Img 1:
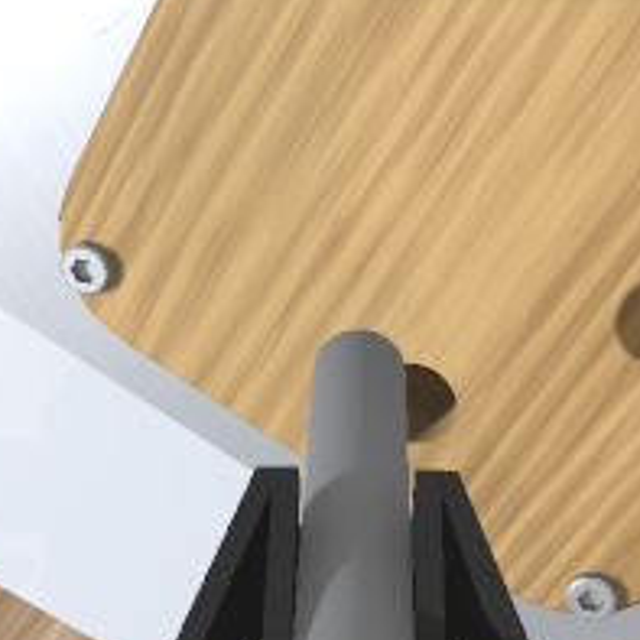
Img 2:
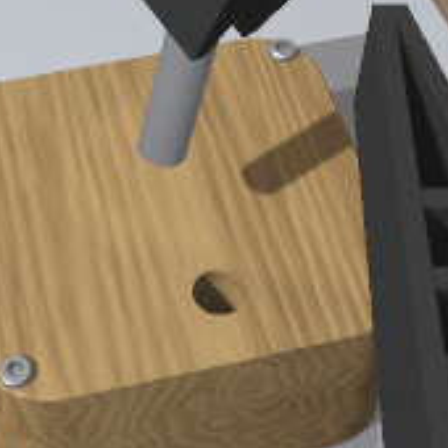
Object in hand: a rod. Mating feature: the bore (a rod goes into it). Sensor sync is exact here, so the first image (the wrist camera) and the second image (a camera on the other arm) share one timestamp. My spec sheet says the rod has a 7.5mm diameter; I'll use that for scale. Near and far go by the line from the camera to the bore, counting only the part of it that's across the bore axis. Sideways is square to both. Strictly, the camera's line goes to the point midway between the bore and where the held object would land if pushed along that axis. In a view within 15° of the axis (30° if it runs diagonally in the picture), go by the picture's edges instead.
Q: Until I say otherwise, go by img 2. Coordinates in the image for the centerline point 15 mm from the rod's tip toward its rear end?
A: (182, 72)
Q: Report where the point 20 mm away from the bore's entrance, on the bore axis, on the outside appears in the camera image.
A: (225, 215)
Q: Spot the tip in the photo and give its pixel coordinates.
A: (161, 150)
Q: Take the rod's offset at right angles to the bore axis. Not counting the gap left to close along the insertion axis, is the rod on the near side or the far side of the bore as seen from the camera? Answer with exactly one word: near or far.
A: far
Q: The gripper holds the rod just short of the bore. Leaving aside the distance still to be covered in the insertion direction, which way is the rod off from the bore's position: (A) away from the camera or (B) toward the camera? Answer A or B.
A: A
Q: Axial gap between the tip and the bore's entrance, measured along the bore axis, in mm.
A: 22.8 mm
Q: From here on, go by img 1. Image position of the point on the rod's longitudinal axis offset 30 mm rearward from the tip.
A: (354, 572)
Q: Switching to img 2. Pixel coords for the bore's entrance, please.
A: (219, 292)
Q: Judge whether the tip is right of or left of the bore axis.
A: Left
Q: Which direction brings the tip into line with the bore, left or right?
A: Right
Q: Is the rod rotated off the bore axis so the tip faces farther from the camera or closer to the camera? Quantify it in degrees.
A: Closer, 10 degrees
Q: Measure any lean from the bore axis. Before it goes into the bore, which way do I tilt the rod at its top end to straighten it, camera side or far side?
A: Camera side
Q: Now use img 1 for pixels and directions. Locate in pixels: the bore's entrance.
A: (413, 404)
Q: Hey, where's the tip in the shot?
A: (358, 371)
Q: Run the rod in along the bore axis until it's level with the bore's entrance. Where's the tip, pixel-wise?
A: (420, 270)
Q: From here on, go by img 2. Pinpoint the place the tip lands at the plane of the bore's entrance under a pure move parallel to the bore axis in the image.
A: (159, 239)
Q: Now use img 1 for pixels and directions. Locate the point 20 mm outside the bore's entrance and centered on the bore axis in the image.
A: (362, 502)
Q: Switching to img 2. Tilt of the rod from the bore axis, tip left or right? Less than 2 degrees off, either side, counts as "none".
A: Left
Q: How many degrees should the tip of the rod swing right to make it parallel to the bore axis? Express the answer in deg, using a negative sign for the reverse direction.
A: 10
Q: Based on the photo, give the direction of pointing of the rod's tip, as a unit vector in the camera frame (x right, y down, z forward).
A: [-0.19, 0.76, 0.62]
